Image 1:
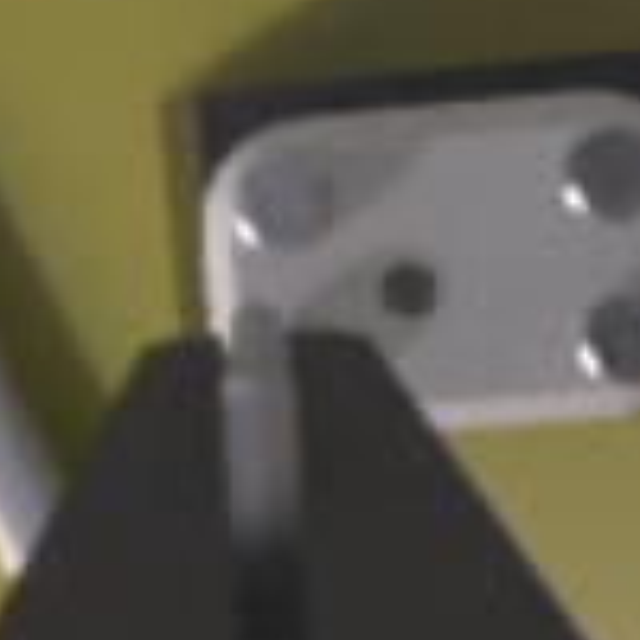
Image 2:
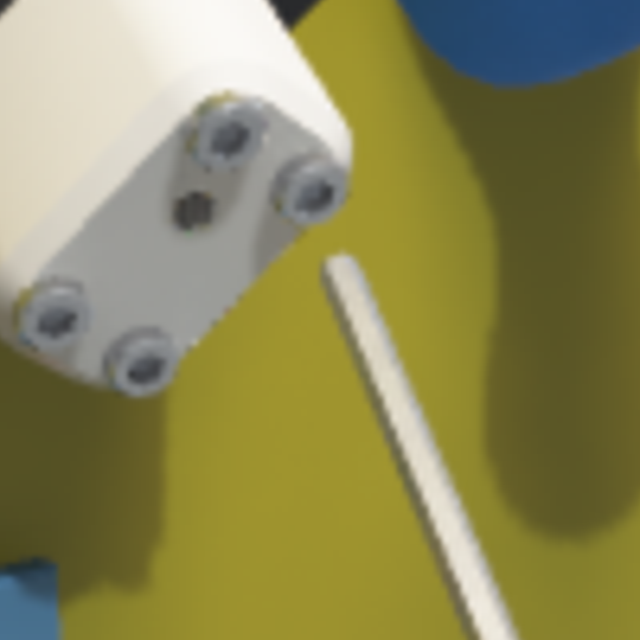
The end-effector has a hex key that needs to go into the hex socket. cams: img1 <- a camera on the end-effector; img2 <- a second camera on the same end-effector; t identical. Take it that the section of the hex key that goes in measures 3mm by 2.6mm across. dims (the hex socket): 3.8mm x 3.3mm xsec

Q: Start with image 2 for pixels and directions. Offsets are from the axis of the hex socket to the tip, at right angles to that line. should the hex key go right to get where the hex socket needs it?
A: no

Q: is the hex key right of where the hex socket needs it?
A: yes

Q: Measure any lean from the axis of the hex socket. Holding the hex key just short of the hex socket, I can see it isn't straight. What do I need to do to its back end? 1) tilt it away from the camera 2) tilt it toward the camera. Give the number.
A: 2

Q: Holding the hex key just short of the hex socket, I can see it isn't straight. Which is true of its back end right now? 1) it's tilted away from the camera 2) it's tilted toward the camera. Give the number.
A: 1

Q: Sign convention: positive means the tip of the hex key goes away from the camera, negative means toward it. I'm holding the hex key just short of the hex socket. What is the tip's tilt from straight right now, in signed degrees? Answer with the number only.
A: -3

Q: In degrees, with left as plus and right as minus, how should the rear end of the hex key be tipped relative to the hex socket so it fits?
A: -6°

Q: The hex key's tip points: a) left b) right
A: b

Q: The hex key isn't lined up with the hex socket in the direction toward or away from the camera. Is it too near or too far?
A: Too near
